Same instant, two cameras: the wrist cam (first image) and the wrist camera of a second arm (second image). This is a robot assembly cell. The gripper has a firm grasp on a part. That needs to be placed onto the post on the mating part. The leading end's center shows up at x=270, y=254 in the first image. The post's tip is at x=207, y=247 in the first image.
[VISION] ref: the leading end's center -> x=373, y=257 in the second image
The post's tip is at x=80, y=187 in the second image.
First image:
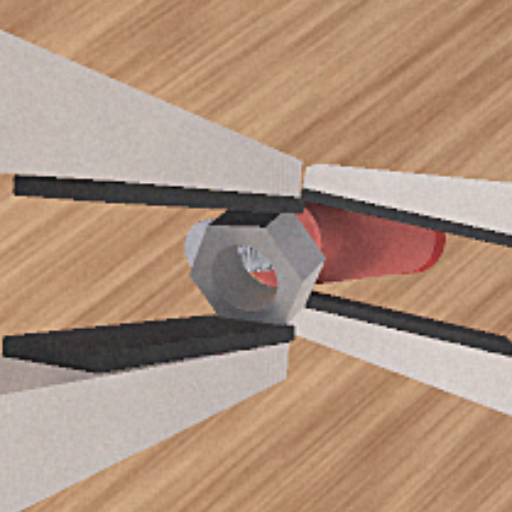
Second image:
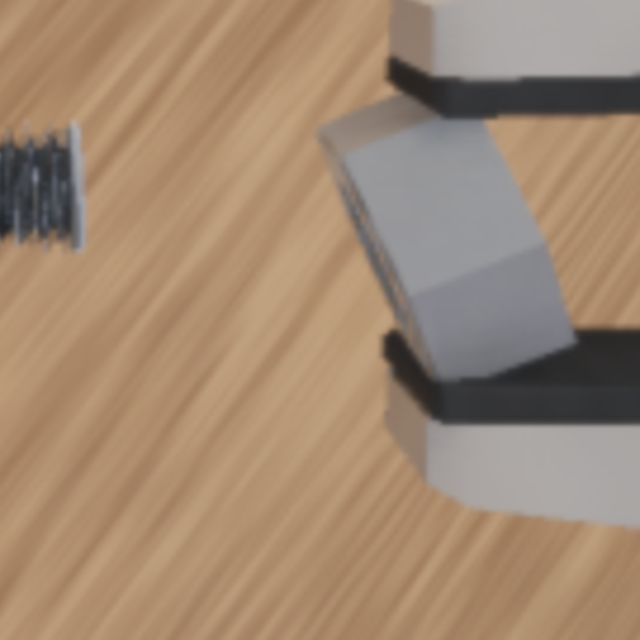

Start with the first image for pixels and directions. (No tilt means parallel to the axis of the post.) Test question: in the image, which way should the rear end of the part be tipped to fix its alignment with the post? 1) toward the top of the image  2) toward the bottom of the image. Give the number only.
1

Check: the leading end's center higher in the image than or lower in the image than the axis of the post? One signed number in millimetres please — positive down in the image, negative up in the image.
1.3

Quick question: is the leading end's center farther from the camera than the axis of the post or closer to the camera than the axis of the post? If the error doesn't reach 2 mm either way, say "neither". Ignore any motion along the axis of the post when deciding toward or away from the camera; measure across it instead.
closer

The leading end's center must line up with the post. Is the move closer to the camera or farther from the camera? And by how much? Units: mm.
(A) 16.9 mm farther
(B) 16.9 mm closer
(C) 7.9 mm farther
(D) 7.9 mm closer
A

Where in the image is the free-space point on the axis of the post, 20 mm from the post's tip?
x=121, y=251

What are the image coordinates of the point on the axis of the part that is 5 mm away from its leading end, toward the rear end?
x=251, y=271

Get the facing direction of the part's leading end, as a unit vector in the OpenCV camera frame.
[0.45, -0.37, 0.82]

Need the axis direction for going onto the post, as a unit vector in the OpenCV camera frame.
[0.48, 0.00, 0.88]

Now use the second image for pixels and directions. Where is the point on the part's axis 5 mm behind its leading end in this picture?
x=471, y=219

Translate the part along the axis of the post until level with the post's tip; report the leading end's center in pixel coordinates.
x=100, y=265

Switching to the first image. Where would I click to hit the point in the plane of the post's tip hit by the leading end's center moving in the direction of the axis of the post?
x=318, y=251

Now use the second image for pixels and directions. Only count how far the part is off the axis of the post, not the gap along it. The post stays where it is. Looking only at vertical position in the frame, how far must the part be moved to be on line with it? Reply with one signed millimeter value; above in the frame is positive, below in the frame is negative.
+4.3 mm
